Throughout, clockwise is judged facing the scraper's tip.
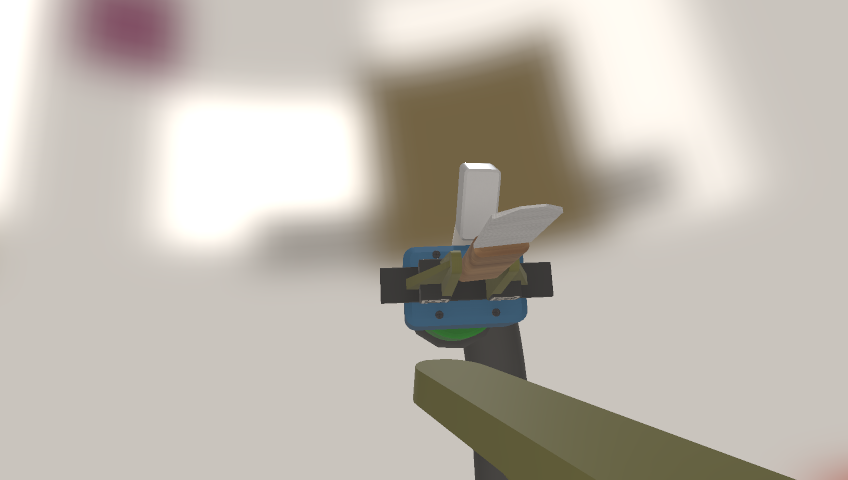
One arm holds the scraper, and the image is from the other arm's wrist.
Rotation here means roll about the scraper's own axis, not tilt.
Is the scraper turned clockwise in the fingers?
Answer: no
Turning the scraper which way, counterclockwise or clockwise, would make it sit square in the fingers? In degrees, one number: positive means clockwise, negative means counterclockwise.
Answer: 4.2
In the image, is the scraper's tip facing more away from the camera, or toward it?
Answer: toward
